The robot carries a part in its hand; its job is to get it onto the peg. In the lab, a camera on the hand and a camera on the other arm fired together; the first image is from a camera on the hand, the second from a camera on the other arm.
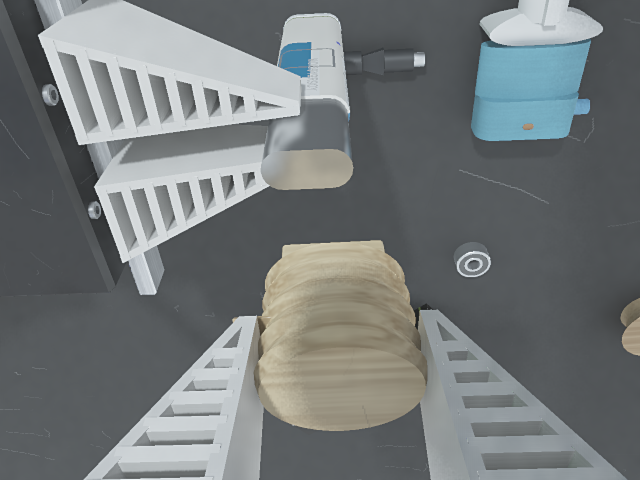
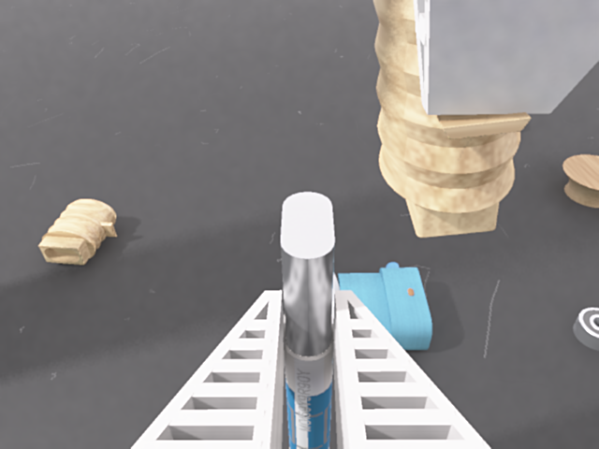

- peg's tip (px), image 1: (306, 170)
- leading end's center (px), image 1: (333, 265)
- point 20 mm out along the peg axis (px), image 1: (304, 217)
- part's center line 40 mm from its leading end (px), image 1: (340, 374)
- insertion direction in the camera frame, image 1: [0.00, -0.61, 0.79]
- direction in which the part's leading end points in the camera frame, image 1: [-0.02, -0.52, 0.86]
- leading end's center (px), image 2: (441, 196)
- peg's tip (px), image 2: (307, 222)
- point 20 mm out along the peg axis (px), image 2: (306, 136)
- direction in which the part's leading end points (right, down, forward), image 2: [0.13, 0.79, 0.60]
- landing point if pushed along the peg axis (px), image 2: (439, 205)
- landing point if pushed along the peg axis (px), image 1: (333, 259)
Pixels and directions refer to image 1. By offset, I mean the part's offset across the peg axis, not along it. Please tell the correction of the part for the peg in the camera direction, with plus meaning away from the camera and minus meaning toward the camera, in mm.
-28.3 mm
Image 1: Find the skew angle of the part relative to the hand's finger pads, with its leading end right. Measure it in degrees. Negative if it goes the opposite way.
-1
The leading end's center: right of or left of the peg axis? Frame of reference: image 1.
right
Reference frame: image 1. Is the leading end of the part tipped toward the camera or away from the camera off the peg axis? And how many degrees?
away, 7°
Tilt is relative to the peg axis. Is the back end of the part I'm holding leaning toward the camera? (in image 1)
Yes.
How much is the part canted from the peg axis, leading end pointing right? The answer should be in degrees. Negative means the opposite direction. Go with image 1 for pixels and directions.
-1
